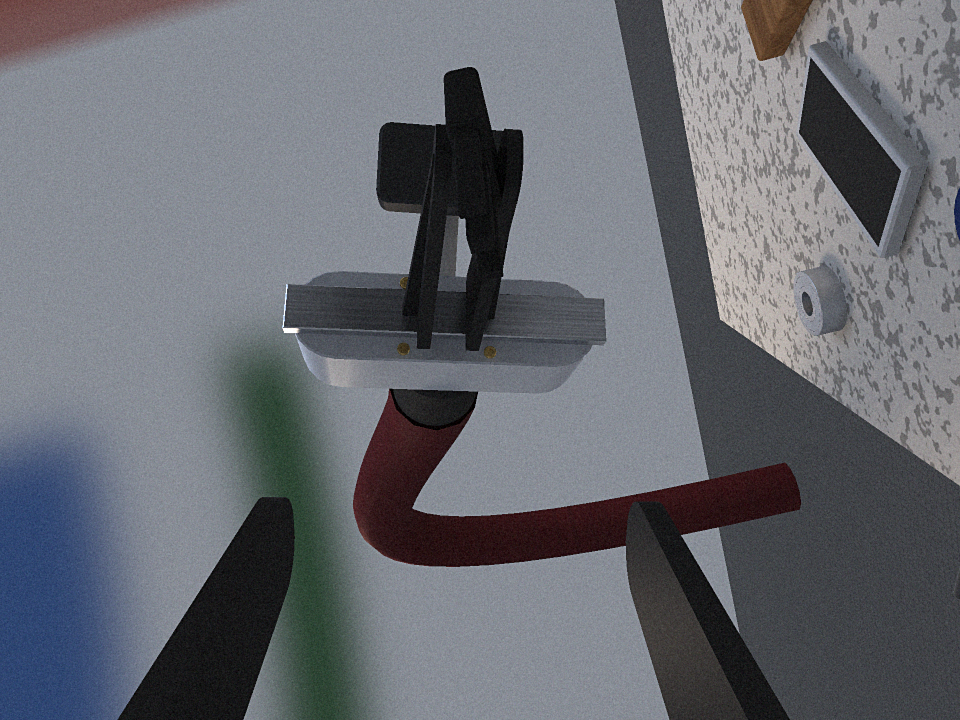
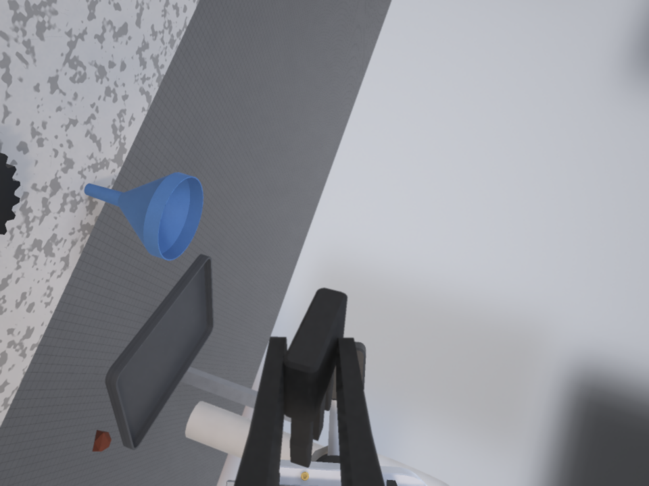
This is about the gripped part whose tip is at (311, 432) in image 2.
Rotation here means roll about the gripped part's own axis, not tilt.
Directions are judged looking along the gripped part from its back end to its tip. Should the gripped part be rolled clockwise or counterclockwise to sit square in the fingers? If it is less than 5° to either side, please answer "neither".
Counterclockwise
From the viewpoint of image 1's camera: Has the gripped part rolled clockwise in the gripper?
No
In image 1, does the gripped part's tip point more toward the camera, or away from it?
Toward
